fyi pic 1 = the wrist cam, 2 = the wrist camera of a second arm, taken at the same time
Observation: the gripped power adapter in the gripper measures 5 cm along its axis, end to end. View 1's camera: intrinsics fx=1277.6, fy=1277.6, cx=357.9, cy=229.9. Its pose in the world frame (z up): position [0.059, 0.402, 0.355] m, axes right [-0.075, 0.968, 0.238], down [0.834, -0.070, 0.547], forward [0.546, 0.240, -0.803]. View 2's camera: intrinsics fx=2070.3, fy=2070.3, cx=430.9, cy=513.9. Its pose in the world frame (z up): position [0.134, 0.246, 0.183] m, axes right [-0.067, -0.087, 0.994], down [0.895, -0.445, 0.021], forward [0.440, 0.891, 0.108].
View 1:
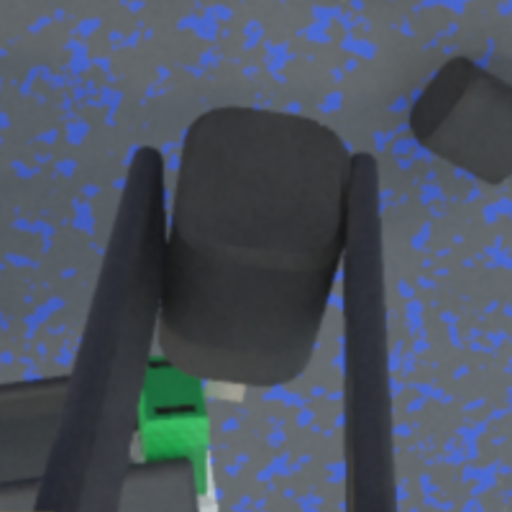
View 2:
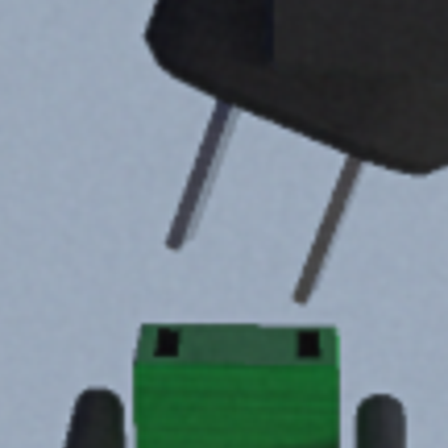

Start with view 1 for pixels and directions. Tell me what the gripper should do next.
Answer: Tilt the gripped power adapter's tail end 5° left and 20° farther from the camera, pivoting on its tip. Roll it 11° counterclockwise, as seen from its tail end. Move the gripped power adapter 9.4 mm left and 1.0 mm closer to the camera. Then push it straight in.

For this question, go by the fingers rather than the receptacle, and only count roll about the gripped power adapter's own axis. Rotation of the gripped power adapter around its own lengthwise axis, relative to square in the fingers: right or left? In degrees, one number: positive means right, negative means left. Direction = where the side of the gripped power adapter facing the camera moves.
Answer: -2

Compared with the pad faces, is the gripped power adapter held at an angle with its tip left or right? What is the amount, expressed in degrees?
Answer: left, 9°
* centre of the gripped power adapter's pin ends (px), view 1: (226, 365)
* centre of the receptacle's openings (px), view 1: (171, 385)
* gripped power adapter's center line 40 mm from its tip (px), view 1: (257, 219)
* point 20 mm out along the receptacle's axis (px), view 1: (170, 289)
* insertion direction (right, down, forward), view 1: [-0.07, 0.85, 0.52]
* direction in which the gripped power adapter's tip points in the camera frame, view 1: [-0.19, 0.62, 0.76]
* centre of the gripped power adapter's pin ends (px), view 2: (241, 270)
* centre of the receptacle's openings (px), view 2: (238, 343)
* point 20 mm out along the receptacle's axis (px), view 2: (236, 127)
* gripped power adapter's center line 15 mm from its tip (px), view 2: (297, 122)
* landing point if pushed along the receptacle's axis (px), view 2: (241, 306)
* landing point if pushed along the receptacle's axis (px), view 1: (226, 381)
